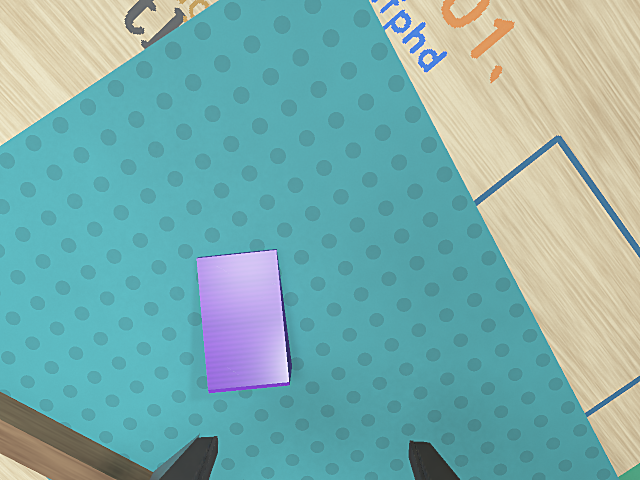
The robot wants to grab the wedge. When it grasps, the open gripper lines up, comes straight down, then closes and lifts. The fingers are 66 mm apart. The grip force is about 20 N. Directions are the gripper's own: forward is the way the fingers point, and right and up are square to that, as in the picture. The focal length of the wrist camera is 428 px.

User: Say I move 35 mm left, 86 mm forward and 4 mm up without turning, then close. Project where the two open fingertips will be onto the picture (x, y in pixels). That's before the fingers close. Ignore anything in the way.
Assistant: (189, 329) and (311, 332)

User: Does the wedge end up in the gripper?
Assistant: Yes.

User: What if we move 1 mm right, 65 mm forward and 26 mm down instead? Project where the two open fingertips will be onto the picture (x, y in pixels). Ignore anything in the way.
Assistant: (251, 402) and (381, 405)

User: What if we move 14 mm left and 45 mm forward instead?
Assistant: (209, 376) and (356, 379)
